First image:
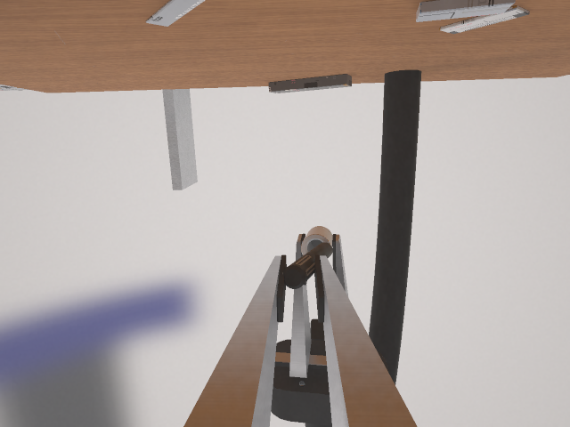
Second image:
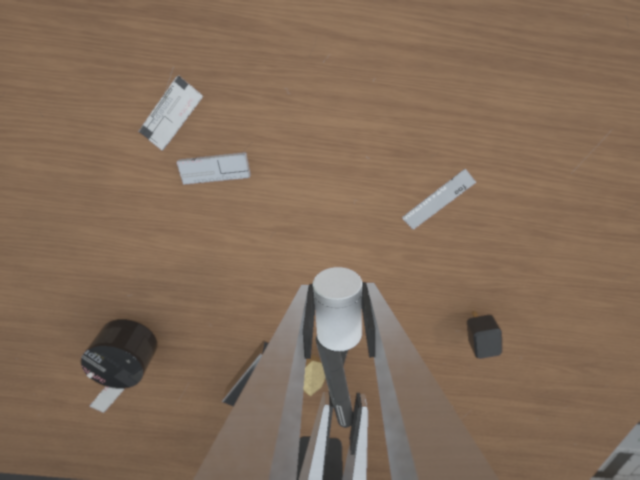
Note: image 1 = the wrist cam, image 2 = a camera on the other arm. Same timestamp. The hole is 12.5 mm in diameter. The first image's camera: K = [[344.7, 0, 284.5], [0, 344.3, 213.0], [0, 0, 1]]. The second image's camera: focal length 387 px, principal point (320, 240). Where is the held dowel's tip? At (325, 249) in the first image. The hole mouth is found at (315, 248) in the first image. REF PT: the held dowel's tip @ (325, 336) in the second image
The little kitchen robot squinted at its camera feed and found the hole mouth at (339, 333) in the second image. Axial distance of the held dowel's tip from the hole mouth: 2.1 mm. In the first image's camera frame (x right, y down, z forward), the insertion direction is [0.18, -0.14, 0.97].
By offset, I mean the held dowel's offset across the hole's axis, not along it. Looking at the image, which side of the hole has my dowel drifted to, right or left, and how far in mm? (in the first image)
Right, 6.4 mm

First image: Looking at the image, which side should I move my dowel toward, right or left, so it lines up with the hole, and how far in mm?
Left, 6.4 mm

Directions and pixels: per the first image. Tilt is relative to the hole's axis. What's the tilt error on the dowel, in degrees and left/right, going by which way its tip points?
6° right

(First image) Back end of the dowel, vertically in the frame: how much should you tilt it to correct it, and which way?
5°, down

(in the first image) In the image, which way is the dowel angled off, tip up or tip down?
Tip down

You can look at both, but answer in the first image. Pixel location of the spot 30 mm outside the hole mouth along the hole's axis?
(311, 260)

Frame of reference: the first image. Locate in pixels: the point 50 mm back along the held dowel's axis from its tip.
(309, 263)

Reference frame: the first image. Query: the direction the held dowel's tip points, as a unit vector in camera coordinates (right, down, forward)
[0.28, -0.04, 0.96]

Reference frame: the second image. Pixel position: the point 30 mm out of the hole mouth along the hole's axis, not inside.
(340, 373)

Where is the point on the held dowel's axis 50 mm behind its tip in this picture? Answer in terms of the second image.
(338, 390)

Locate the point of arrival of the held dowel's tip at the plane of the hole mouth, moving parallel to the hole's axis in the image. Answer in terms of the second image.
(325, 333)

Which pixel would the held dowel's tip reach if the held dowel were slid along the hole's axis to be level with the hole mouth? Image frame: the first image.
(325, 249)

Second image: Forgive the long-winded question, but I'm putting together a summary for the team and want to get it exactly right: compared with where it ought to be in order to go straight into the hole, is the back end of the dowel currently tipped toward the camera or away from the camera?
Away

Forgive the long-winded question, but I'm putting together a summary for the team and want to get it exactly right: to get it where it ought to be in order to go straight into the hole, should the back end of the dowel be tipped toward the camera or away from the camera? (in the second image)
Toward
